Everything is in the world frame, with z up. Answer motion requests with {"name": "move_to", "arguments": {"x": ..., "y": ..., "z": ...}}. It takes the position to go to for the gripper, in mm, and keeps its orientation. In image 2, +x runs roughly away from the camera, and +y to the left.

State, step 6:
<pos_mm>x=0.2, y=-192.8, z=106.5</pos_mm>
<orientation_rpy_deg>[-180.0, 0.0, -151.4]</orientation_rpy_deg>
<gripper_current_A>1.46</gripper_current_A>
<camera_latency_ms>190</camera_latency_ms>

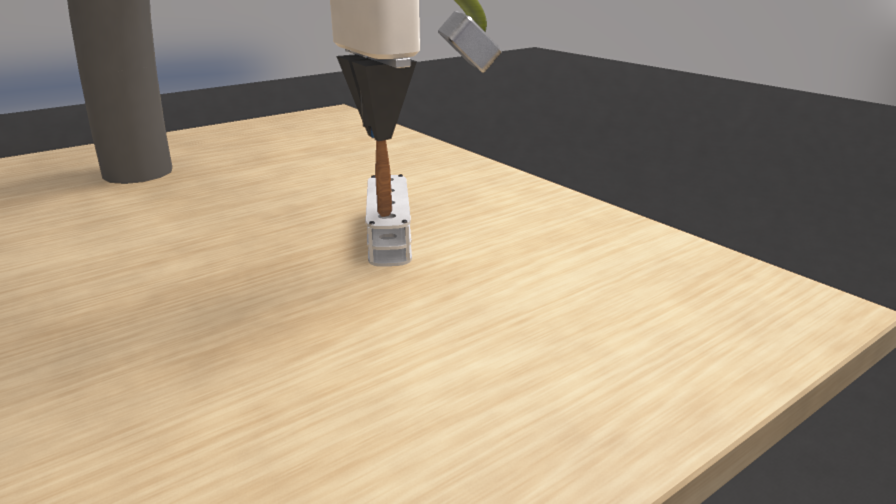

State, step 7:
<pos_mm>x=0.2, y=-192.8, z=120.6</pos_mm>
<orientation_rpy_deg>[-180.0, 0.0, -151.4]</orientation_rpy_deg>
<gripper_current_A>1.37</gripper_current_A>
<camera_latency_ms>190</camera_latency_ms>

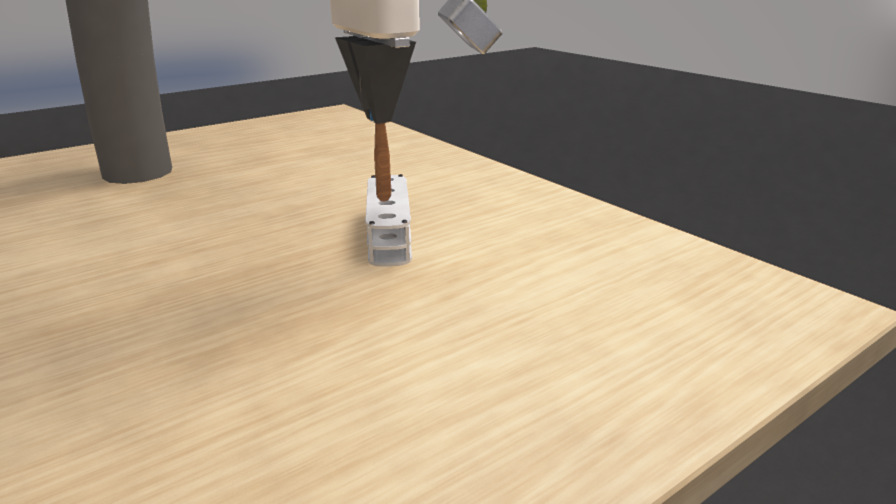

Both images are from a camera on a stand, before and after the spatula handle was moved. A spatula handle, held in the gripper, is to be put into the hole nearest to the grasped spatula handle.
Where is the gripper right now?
x=0.2, y=-192.8, z=120.6
